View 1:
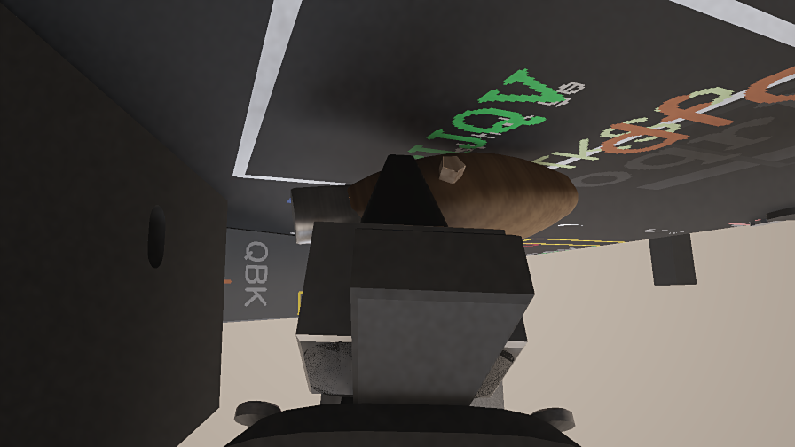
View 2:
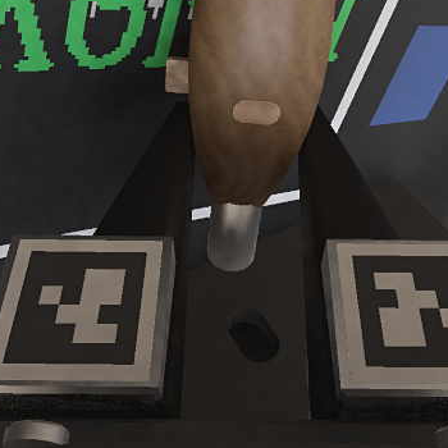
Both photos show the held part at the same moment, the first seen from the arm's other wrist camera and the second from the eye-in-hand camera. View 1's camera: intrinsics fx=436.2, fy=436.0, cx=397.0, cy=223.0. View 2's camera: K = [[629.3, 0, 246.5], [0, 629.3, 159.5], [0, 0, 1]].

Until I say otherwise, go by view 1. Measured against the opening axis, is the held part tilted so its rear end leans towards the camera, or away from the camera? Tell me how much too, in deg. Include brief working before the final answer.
Tip at [293, 215]
50 mm back along its center line: [513, 198]
If it were straight, that would be at [530, 215]
The difference has a component of 13.8 px away from the camera
At about 1.86 px/mm, that's 13.8 / 1.86 = 7.4 mm
Its rear end leans asin(7.4 / 50) = 9° that way, so its tip points towards the camera
Final answer: Away, 9°

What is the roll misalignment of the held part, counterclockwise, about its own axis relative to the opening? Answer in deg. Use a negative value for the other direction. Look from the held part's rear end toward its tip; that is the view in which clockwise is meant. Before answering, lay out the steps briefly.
Across its tip, its midline runs from [290, 194] to [296, 238]
Matched to the opening, that would run from [290, 187] to [296, 244]
So it's rolled about 31° clockwise
Final answer: -31

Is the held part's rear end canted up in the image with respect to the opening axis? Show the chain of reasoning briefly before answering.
Tip at [293, 215]
50 mm back along its center line: [513, 198]
If it were straight, that would be at [530, 215]
The difference has a component of 19.0 px up in the image
At about 4.45 px/mm, that's 19.0 / 4.45 = 4.3 mm
Its rear end leans asin(4.3 / 50) = 5° that way, so its tip points down in the image
Final answer: Yes

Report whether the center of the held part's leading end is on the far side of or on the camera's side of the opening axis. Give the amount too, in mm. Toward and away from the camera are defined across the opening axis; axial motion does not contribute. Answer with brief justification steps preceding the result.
View 1: tip at [293, 215], opening at [156, 236]
View 2: tip at [230, 245], opening at [253, 334]
Let g be the gap along the axis, d the offset away from view 1's camera, and s the offset downward in view 1
s ≈ -4.1 mm
In view 1 it looks 24.0 mm out along the axis: 0.93 g + 0.36 d + 0.01 s = 24.0
In view 2 it looks -5.6 mm across the axis (right is positive): 0.68 d + 0.73 s = -5.6
Solving: g = 27.3 mm, d = -3.8 mm
Final answer: Camera's side, 3.8 mm

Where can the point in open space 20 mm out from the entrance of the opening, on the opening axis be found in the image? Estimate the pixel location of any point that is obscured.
[259, 236]

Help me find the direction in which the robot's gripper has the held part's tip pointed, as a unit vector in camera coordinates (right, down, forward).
[-0.96, 0.09, -0.28]

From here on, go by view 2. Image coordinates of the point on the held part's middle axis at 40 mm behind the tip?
[260, 24]

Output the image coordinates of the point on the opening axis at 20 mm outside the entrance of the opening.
[260, 275]

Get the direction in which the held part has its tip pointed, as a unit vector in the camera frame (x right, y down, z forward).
[-0.11, 0.81, 0.57]

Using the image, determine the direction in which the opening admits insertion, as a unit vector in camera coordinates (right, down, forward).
[-0.06, 0.71, 0.70]

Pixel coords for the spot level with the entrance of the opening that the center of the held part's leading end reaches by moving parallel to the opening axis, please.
[225, 330]

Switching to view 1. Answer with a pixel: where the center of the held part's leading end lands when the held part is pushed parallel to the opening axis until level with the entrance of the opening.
[148, 215]

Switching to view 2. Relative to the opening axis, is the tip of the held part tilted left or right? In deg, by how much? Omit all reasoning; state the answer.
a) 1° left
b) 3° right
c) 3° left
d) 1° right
c

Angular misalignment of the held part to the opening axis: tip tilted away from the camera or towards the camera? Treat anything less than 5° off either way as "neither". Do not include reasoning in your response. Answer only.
Towards

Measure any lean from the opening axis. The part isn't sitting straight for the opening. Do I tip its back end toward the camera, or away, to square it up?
Toward
